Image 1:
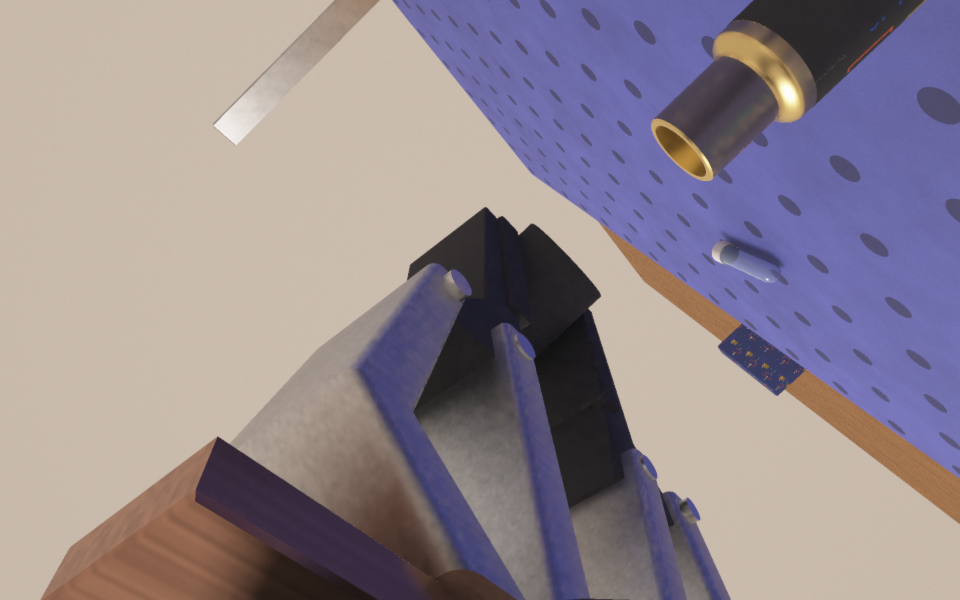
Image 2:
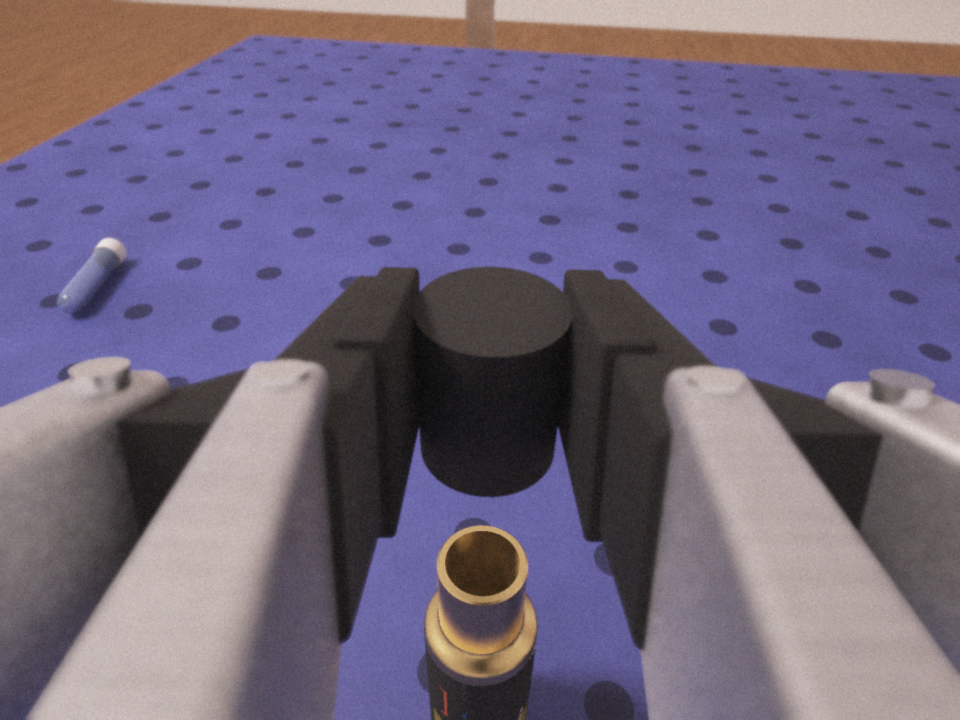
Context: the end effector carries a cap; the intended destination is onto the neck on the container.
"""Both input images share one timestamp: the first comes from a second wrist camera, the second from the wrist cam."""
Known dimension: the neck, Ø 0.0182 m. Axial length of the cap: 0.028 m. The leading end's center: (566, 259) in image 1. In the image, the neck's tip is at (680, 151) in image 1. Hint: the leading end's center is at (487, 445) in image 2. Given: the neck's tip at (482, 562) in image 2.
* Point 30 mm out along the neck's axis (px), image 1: (579, 247)
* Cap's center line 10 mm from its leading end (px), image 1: (533, 290)
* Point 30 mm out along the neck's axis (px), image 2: (485, 459)
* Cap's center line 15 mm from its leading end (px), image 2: (489, 376)
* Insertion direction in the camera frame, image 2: [-0.01, 0.78, 0.63]
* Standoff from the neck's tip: 33.8 mm
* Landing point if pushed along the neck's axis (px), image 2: (483, 563)
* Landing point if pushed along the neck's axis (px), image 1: (680, 150)

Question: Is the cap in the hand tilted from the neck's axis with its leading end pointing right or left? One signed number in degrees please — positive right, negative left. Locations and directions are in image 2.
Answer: 0

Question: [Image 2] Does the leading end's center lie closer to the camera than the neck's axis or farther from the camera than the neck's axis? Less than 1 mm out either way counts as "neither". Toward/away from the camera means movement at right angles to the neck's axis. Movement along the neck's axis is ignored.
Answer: neither
